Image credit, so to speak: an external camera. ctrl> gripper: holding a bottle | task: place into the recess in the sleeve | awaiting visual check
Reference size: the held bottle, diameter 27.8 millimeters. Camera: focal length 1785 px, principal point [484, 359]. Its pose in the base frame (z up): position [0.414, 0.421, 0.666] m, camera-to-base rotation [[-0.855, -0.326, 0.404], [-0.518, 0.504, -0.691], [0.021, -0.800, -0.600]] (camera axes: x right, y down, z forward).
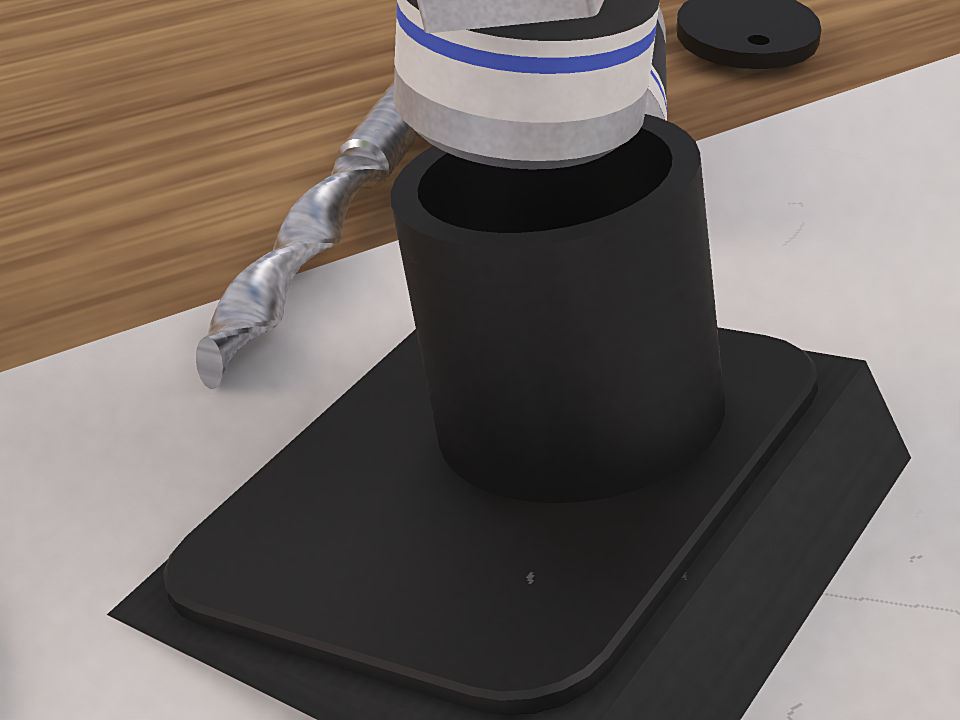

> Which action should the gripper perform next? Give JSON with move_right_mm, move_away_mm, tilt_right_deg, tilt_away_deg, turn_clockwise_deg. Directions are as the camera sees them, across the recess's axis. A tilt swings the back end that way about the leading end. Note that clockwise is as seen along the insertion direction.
{"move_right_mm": 2.1, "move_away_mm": 3.6, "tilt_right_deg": -12, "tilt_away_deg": 3, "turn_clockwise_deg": 0}
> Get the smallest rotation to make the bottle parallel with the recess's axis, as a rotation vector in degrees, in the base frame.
[-5, 12, 1]
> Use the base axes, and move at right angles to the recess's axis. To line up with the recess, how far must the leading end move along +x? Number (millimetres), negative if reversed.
0
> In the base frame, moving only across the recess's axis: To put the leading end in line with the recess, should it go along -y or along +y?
-y
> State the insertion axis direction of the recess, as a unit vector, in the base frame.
[-0.20, 0.00, -0.98]
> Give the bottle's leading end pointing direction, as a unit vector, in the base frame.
[0.00, 0.08, -1.00]
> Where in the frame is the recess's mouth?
[544, 172]
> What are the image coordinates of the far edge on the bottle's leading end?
[512, 76]
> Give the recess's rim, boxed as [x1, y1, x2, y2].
[417, 118, 672, 232]
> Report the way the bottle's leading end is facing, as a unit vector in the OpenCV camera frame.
[-0.07, 0.84, 0.54]
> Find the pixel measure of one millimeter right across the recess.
8.7
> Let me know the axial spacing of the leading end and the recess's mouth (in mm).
8 mm
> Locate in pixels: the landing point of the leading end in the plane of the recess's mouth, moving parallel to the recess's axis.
[528, 188]
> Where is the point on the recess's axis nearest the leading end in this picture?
[534, 104]
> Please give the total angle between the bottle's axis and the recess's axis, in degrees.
12.7°
